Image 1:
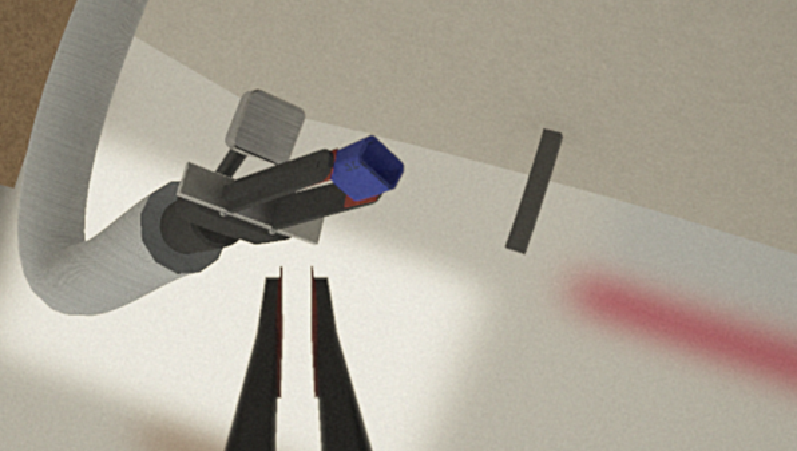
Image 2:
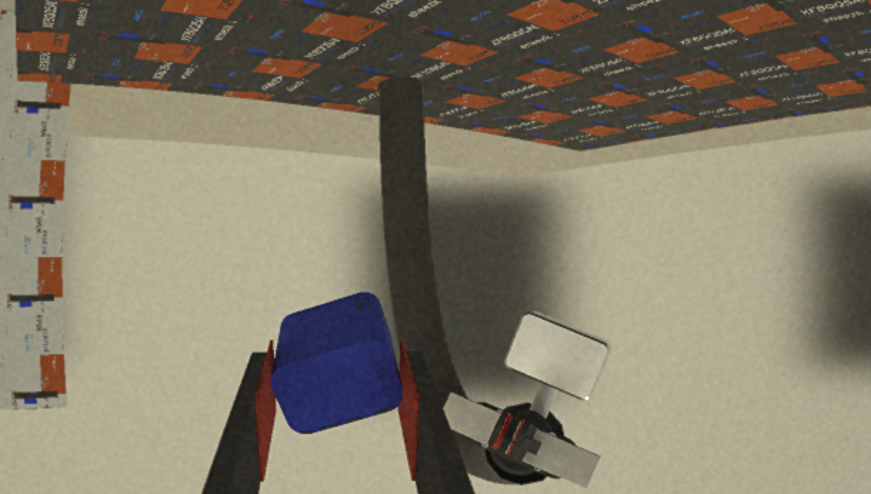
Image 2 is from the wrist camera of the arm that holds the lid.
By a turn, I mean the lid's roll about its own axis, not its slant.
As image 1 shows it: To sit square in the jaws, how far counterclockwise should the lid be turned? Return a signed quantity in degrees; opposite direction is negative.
+18.2
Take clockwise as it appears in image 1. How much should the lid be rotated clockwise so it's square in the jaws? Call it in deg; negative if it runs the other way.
-18.2
